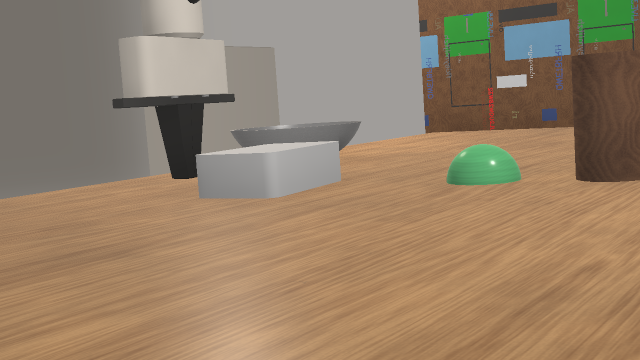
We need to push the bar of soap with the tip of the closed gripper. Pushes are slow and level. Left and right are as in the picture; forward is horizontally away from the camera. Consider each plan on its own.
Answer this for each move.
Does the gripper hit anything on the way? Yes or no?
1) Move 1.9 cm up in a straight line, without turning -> No
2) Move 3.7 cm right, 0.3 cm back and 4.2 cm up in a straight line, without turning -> No
